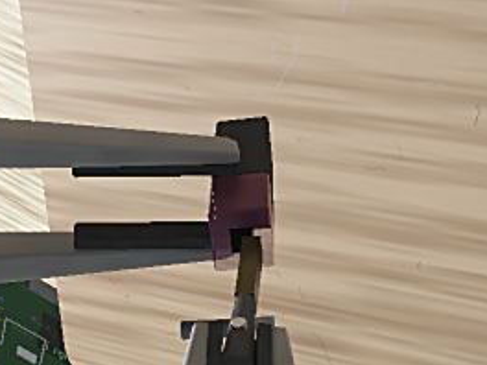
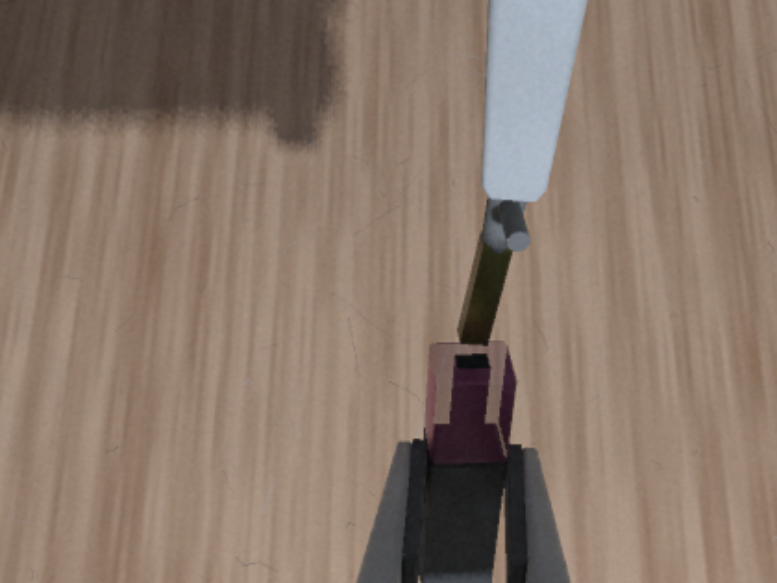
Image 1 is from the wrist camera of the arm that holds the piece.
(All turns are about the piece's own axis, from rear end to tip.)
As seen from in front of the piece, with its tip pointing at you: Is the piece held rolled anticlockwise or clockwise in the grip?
clockwise
